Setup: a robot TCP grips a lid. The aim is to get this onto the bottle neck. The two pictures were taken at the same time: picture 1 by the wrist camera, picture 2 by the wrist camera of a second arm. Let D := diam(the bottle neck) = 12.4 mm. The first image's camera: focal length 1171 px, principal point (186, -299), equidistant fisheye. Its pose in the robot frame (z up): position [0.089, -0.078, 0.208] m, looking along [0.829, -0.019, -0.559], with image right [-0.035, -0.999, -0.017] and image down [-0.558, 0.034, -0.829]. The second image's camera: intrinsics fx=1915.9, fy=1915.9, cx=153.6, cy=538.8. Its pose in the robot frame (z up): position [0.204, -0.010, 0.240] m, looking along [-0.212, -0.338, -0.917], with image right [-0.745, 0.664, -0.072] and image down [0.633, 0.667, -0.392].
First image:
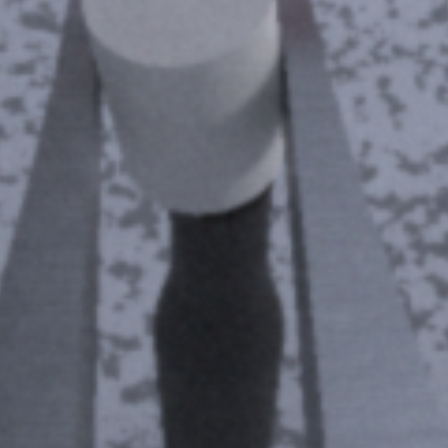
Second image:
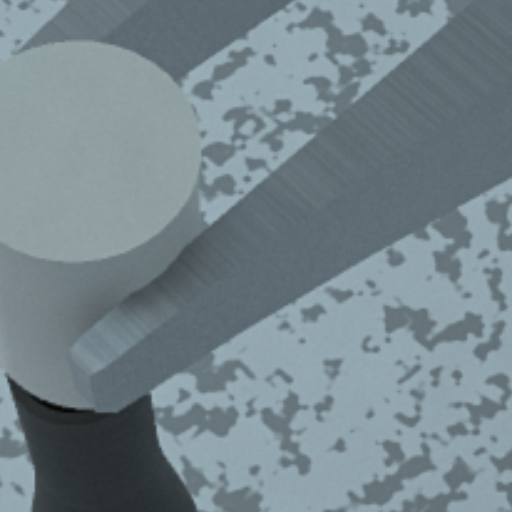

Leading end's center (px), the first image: (204, 145)
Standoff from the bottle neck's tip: 9 mm
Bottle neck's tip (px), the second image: (74, 361)

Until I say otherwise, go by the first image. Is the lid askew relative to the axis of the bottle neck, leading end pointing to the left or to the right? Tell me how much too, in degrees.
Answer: 5.1 deg right
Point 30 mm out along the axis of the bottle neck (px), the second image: (30, 168)
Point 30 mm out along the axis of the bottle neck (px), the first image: (221, 12)
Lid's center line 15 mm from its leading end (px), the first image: (189, 63)

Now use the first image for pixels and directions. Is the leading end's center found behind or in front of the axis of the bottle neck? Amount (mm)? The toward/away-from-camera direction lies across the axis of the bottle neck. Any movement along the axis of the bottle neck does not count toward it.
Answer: 2 mm in front

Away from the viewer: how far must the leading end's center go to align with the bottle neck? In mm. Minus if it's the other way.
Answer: 2
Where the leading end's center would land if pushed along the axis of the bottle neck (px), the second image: (101, 364)

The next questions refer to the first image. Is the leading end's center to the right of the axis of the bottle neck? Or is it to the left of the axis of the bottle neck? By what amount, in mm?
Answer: 2 mm left

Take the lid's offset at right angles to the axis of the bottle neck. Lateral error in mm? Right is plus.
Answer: -2 mm
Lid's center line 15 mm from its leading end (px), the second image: (82, 224)
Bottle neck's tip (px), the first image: (220, 178)
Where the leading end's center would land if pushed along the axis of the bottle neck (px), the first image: (204, 189)
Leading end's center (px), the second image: (91, 311)

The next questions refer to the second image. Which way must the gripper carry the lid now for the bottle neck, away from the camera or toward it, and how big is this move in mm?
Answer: Away from the camera, 1 mm.

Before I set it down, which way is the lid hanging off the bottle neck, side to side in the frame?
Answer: Right

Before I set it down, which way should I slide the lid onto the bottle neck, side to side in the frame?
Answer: Left
